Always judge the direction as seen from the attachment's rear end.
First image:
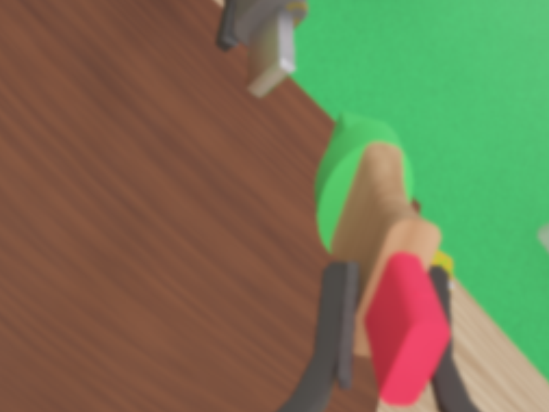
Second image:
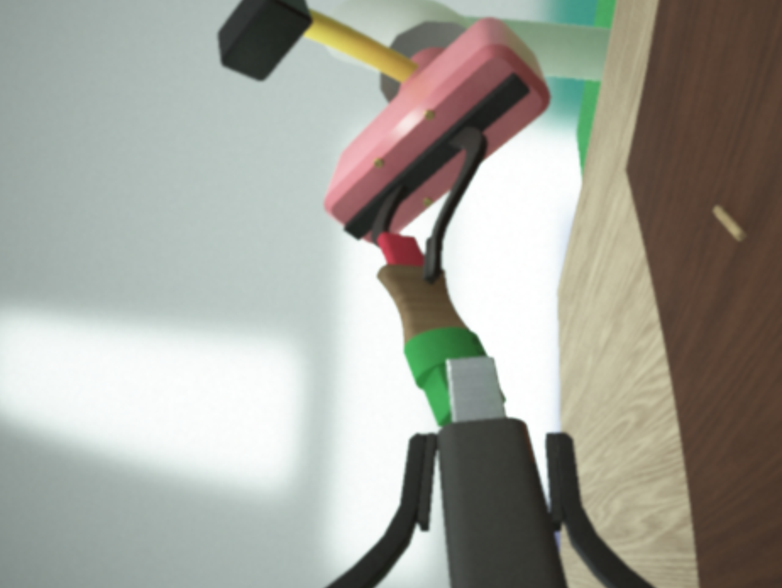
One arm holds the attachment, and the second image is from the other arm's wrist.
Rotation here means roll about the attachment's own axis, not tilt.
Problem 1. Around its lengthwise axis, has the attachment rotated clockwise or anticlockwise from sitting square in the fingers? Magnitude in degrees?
clockwise, 18.1°
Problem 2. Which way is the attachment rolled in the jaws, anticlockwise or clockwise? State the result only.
clockwise
